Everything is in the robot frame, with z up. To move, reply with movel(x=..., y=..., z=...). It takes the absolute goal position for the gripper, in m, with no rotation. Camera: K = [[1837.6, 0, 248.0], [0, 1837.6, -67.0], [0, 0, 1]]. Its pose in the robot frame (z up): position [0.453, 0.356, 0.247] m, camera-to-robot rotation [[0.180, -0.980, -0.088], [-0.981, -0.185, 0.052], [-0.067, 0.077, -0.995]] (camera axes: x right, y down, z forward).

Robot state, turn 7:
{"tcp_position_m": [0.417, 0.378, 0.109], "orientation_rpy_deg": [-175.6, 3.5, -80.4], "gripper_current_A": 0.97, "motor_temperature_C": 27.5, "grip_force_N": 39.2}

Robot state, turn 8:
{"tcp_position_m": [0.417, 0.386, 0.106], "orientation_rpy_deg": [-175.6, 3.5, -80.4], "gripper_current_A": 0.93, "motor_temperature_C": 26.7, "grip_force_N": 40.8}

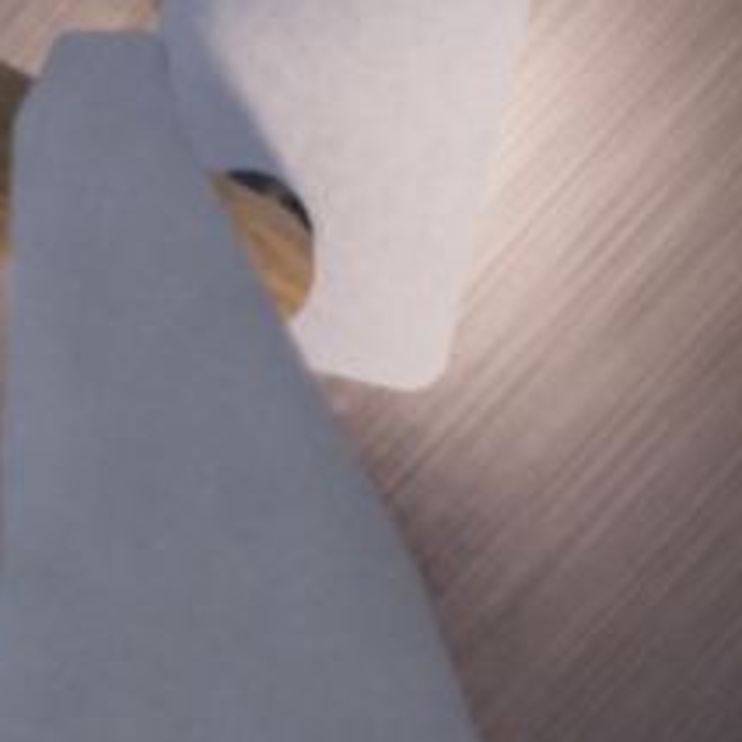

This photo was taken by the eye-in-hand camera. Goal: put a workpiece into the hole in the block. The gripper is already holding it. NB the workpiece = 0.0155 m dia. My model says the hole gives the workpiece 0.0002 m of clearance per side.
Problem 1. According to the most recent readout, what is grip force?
40.8 N

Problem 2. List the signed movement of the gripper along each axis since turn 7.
[0.000, 0.008, -0.003]
